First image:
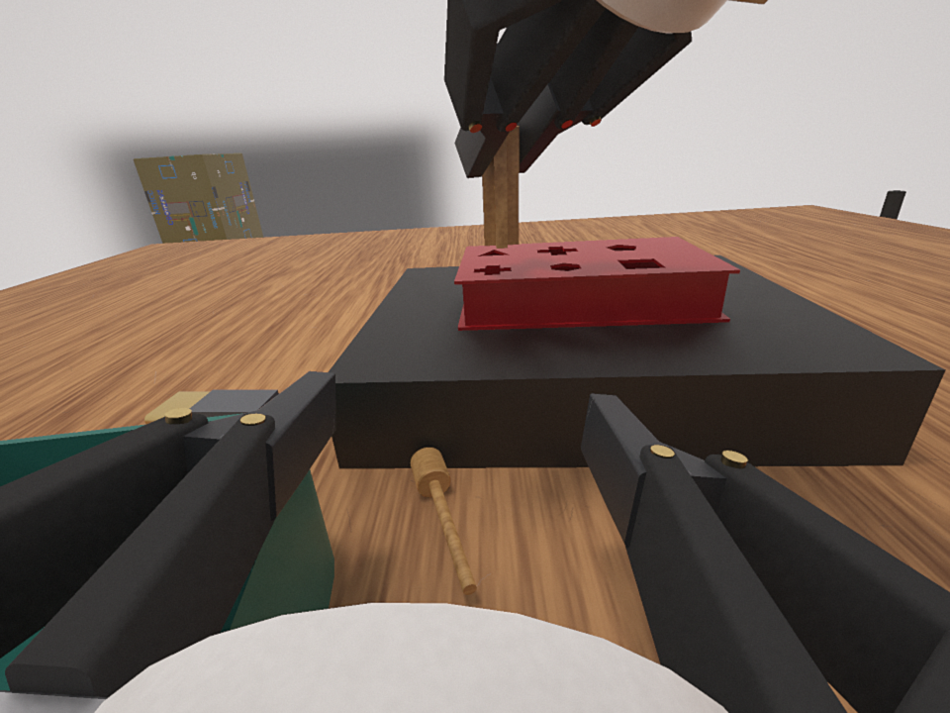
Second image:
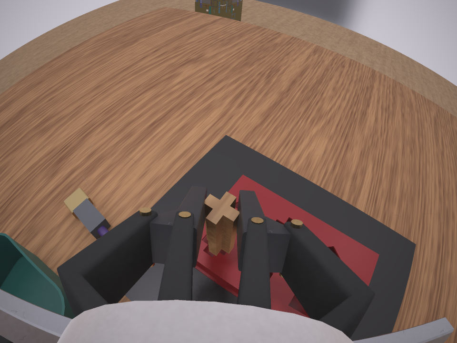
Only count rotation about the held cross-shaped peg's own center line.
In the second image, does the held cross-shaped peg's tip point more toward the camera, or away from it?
Away
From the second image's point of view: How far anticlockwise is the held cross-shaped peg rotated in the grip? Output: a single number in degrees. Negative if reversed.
-30.1
